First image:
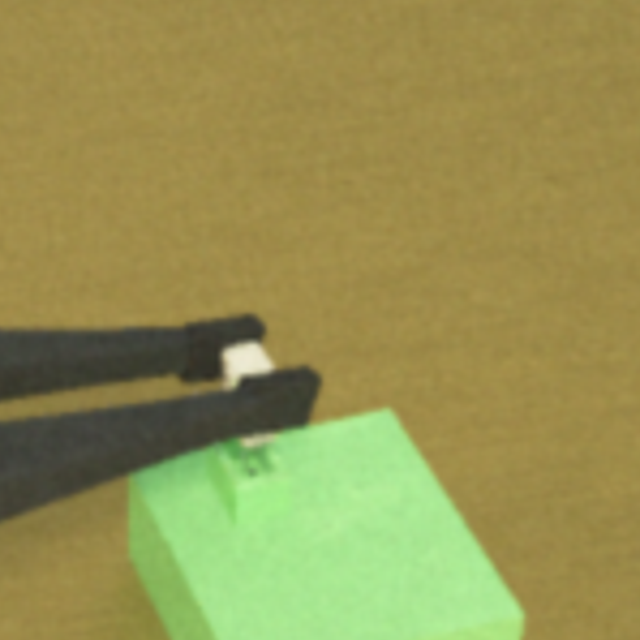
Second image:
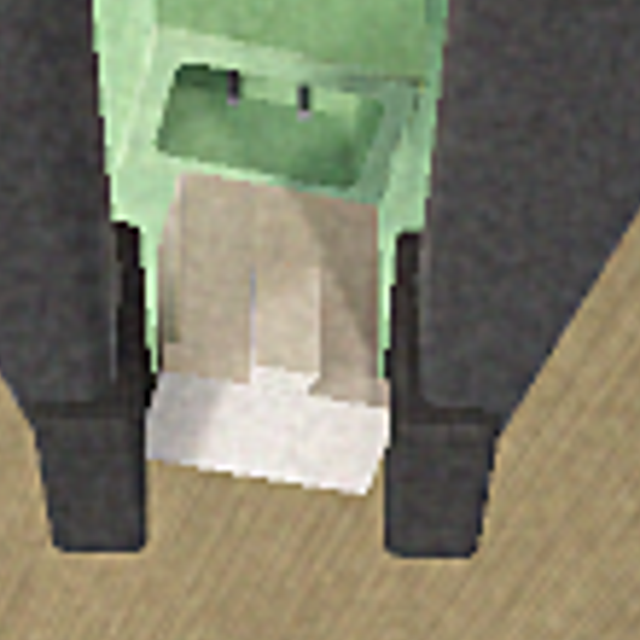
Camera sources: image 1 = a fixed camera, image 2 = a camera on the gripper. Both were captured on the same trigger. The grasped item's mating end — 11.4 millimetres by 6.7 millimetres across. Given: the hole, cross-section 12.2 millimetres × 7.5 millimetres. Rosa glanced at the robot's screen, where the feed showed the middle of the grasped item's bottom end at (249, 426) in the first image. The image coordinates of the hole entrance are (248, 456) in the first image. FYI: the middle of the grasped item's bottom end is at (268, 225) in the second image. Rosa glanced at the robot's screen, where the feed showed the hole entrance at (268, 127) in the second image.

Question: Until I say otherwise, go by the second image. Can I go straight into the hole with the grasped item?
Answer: Yes. It's lined up and straight, so slide it straight in.
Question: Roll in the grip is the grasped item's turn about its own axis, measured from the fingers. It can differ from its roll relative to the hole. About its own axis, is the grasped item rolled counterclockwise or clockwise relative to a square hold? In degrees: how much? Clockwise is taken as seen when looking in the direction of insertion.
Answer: clockwise, 13.0 deg
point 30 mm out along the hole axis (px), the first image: (252, 337)
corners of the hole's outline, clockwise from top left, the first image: (219, 440), (255, 432), (278, 471), (242, 479)
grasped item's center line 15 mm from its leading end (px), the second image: (266, 431)
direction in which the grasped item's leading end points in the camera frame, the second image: [-0.03, -0.85, 0.53]
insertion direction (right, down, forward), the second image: [-0.03, -0.85, 0.53]
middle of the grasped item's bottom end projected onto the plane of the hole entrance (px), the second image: (268, 127)
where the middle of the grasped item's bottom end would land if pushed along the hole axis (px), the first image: (248, 456)
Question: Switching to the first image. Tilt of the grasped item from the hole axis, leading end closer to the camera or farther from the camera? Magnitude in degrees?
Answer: 0.0 deg
